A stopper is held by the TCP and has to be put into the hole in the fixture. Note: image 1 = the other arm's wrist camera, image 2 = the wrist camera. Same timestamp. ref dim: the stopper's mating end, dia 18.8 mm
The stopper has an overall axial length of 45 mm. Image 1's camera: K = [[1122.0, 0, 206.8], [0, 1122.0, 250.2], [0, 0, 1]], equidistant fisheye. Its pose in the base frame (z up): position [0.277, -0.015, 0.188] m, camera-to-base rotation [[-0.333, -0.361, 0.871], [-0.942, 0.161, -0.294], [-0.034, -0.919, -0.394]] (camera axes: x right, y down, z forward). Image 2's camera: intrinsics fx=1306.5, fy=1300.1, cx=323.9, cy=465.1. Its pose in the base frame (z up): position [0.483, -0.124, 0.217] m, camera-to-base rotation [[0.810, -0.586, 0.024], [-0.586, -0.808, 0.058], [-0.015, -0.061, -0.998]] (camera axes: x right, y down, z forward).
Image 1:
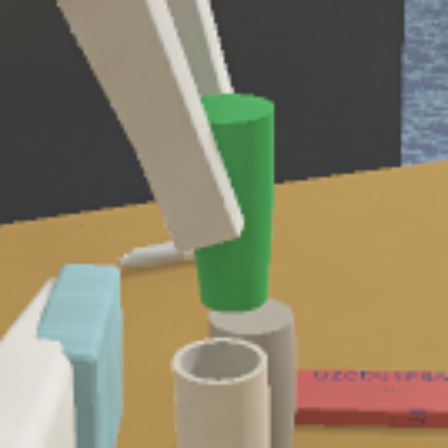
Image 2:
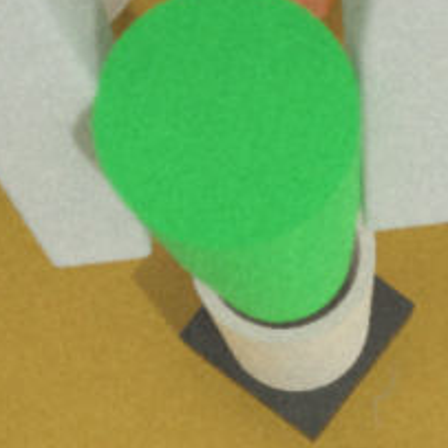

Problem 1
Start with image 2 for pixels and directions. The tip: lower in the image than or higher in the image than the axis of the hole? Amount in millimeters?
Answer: lower, 4 mm
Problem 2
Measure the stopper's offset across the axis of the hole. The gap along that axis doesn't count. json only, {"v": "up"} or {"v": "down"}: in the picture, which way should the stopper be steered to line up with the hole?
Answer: {"v": "up"}
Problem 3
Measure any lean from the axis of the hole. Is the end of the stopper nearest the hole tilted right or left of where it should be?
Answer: right
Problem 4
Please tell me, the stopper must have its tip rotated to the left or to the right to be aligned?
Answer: To the left.
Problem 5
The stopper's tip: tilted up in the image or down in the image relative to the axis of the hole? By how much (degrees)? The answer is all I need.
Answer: 0°
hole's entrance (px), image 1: (220, 360)
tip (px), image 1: (234, 296)
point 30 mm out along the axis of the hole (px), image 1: (216, 243)
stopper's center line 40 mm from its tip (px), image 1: (228, 132)
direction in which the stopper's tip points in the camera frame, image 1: [0.04, 0.90, 0.43]
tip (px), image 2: (278, 250)
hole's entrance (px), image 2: (282, 251)
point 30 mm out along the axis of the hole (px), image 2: (267, 183)
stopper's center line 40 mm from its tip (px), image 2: (234, 138)
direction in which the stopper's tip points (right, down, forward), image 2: [0.05, 0.05, 1.00]
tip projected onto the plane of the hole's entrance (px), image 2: (285, 281)
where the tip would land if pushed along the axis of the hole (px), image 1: (235, 361)
